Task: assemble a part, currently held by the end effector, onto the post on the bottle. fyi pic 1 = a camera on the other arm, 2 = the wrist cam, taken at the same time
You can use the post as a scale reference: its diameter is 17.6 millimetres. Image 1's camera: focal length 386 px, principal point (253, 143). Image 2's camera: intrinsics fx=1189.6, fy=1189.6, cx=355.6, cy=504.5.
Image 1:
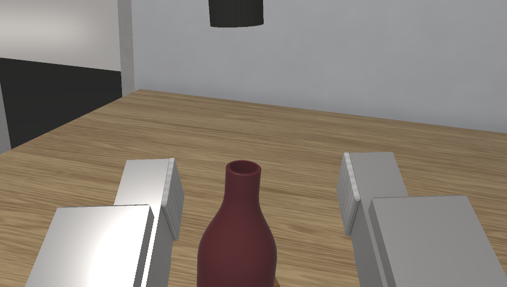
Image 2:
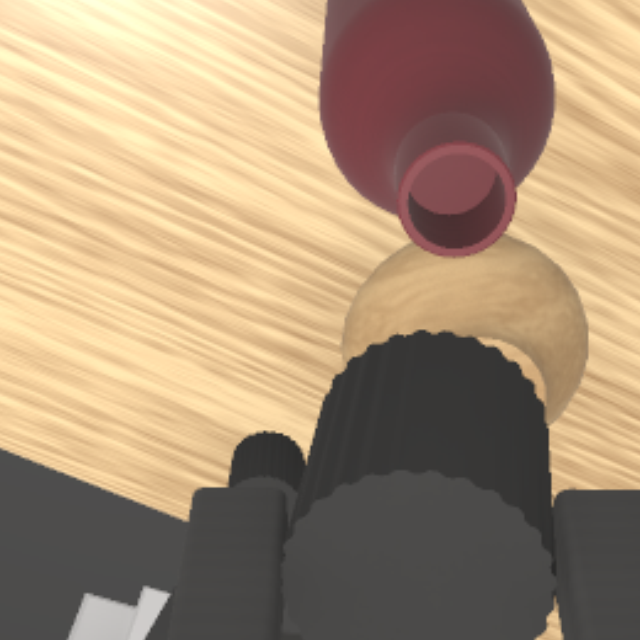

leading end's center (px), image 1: (236, 24)
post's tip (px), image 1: (243, 167)
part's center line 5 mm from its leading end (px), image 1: (236, 12)
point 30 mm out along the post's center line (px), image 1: (247, 109)
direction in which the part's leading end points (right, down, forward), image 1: [0.03, 0.93, 0.38]
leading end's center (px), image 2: (432, 434)
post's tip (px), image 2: (456, 202)
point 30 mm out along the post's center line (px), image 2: (473, 285)
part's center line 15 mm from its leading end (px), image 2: (423, 518)
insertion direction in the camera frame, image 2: [0.00, -0.56, 0.83]
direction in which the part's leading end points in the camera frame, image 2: [0.11, -0.55, 0.83]
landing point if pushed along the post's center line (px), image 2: (407, 198)
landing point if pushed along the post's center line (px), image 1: (229, 167)
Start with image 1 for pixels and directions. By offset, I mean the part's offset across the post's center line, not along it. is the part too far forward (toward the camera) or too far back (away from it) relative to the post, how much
too far forward, 1.4 mm
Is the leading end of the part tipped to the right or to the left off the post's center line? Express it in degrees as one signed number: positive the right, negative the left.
6
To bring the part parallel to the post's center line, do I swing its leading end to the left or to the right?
left
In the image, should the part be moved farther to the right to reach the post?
Yes
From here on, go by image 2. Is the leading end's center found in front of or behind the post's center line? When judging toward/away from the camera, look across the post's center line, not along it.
in front
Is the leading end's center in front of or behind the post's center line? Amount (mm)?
in front, 1.9 mm
